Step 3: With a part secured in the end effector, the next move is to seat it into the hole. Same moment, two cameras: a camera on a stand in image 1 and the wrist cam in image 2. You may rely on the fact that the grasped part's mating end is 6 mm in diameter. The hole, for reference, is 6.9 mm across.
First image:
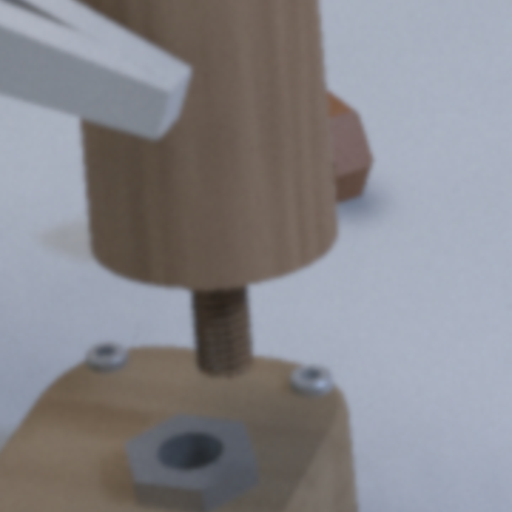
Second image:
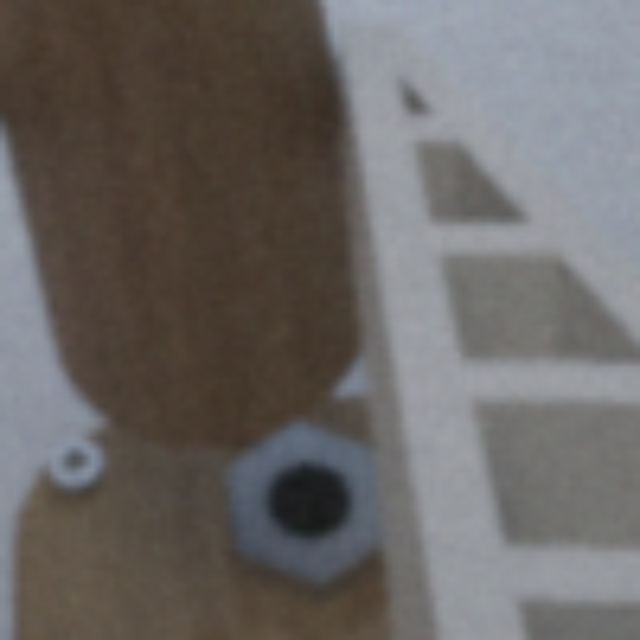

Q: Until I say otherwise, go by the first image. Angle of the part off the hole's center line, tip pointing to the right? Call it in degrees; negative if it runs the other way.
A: -2

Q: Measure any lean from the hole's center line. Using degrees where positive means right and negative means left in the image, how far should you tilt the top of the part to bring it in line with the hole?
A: -2°

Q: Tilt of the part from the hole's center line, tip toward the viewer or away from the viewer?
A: Toward

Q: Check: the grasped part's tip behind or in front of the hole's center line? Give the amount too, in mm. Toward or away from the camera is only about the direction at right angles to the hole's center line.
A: Behind, 3.7 mm
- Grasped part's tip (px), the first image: (225, 366)
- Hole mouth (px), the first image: (189, 451)
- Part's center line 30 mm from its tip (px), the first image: (201, 84)
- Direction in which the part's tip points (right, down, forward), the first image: [0.02, 0.85, 0.52]
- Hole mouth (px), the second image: (309, 500)
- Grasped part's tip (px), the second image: (237, 418)
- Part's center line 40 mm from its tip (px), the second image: (161, 60)
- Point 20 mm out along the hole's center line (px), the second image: (308, 334)
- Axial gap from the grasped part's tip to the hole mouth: 7.2 mm
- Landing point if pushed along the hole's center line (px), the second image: (239, 475)
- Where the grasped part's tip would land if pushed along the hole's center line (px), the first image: (232, 425)
